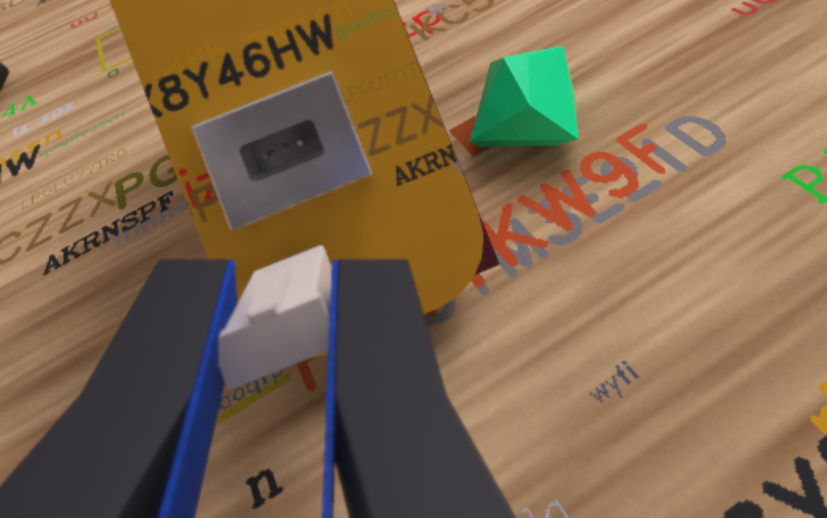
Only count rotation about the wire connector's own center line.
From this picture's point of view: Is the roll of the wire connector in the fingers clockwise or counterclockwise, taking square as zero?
Counterclockwise
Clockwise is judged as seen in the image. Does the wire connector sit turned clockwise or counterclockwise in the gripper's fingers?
Counterclockwise
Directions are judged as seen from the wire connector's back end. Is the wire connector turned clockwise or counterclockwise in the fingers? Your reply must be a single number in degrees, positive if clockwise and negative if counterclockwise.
-21
